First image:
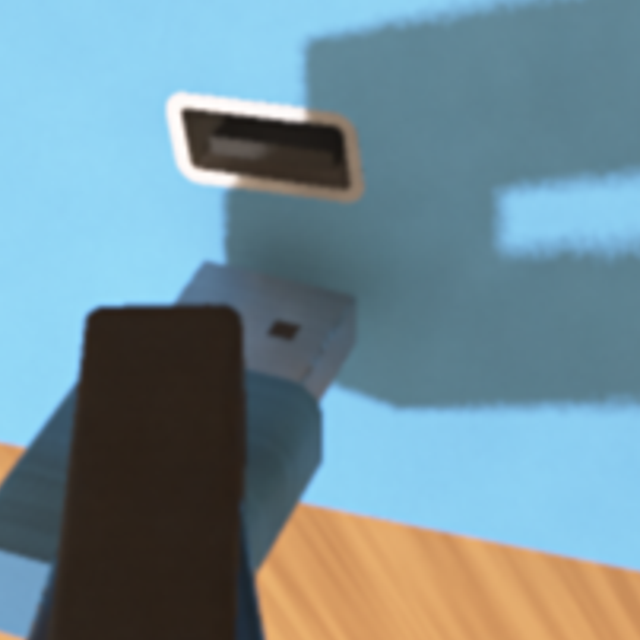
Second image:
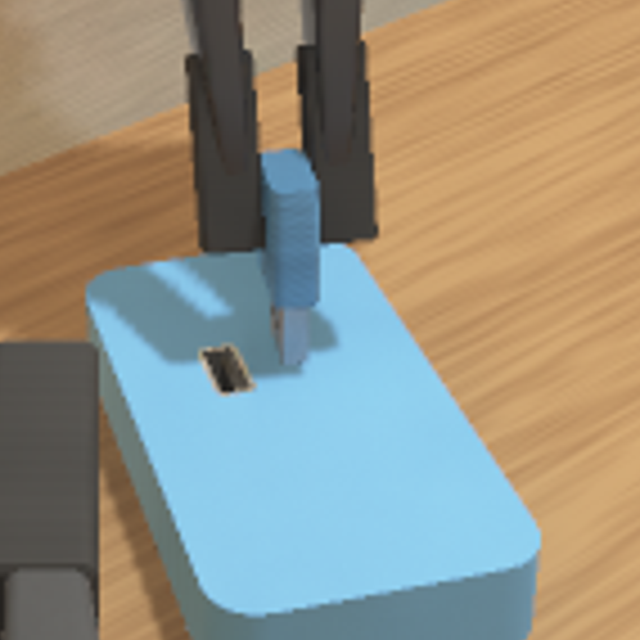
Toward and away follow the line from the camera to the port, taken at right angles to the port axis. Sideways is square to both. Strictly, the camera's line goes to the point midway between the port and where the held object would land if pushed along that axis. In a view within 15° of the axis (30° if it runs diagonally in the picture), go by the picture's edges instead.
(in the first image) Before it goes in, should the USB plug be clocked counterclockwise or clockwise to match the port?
counterclockwise
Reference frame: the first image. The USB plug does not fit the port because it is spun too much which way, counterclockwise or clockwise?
clockwise
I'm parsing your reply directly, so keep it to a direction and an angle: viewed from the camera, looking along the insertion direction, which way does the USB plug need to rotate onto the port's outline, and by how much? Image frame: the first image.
counterclockwise 7°
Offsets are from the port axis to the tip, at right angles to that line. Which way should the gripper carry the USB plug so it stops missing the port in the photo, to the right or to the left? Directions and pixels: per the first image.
It should carry it to the left.
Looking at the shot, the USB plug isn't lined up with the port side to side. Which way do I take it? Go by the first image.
Left
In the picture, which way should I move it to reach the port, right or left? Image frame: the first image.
left
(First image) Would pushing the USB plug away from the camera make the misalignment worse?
Yes
